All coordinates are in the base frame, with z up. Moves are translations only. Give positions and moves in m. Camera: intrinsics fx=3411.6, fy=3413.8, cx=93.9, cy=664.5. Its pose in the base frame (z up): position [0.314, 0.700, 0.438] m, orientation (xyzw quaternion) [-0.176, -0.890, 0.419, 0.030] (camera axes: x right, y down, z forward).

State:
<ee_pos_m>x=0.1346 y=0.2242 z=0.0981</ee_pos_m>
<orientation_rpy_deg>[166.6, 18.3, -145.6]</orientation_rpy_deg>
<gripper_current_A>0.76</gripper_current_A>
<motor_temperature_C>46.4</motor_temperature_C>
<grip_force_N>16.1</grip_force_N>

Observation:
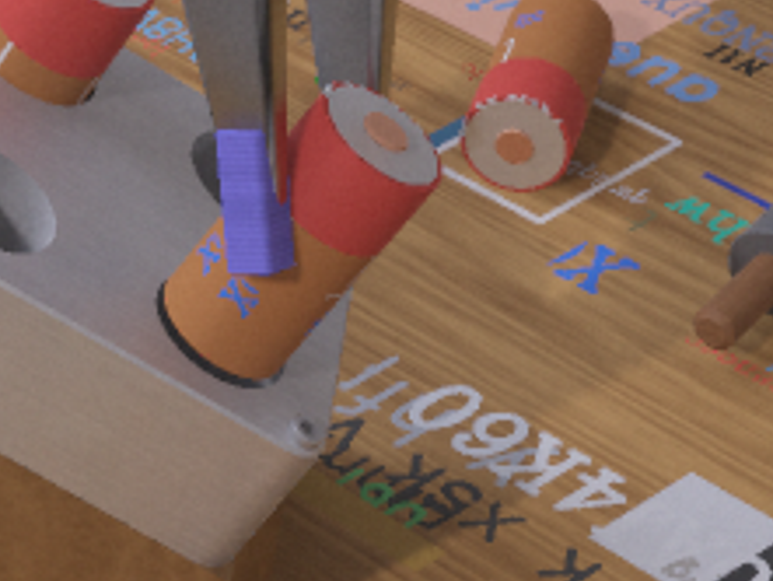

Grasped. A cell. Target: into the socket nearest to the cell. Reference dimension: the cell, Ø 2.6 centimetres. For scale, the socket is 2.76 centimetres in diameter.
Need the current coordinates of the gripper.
x=0.1346 y=0.2242 z=0.0981
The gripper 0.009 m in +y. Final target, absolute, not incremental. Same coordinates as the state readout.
x=0.1346 y=0.2332 z=0.0981
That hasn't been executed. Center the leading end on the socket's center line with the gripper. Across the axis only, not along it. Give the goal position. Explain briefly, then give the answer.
Now at x=0.1346 y=0.2242 z=0.0981
Move by x=-0.0001 y=0.0003 z=-0.0002
x: 0.1346 - 0.0001 = 0.1345
y: 0.2242 + 0.0003 = 0.2245
z: 0.0981 - 0.0002 = 0.0979
So: x=0.1345 y=0.2245 z=0.0979
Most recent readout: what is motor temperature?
46.4 C
